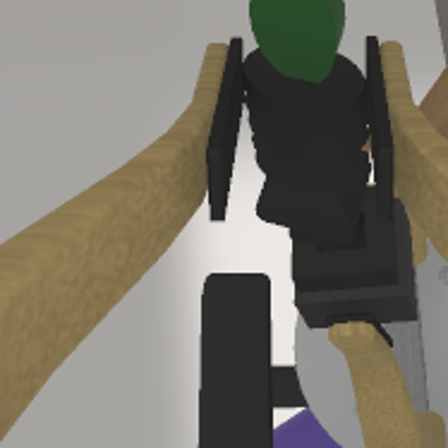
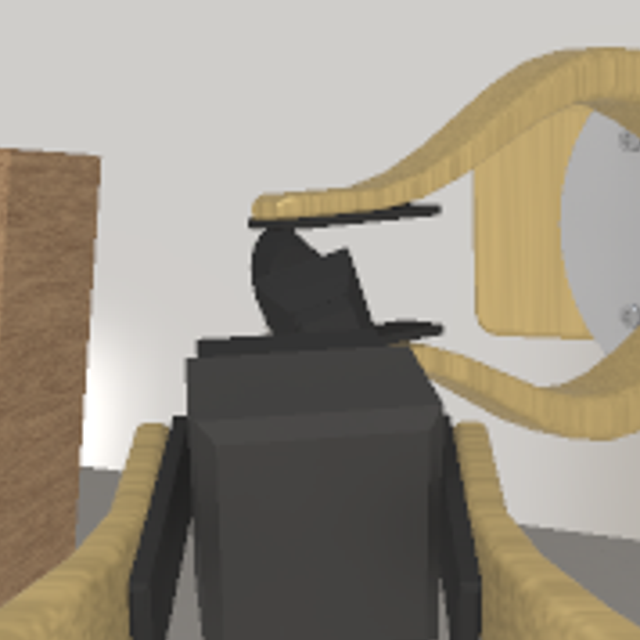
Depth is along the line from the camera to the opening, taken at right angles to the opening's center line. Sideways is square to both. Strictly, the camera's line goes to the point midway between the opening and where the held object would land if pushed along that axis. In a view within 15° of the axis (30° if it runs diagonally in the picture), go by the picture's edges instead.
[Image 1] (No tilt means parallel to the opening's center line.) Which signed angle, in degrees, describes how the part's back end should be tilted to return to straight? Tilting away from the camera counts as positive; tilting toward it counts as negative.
+4.1°

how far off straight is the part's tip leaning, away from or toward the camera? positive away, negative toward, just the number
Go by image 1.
+4.1°

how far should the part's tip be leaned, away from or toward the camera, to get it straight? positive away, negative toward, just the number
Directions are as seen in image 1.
-4.1°

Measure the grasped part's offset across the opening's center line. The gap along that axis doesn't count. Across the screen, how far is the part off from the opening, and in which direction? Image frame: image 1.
3.6 mm to the left

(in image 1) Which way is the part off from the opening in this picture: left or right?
left

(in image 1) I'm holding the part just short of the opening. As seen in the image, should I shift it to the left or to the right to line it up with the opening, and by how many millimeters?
To the right, 3.6 mm

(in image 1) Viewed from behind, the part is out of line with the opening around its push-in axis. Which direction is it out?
Clockwise

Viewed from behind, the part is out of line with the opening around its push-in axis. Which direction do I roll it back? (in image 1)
Counterclockwise

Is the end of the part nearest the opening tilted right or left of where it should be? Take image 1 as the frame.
left

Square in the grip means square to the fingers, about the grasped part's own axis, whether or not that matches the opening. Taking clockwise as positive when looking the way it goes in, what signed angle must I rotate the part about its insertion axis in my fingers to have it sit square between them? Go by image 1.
-16.4°

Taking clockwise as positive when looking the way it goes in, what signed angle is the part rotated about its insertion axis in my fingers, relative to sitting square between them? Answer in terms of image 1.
16.4°

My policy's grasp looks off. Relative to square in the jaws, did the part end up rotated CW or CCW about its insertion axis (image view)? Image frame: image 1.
CW

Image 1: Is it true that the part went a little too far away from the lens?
No
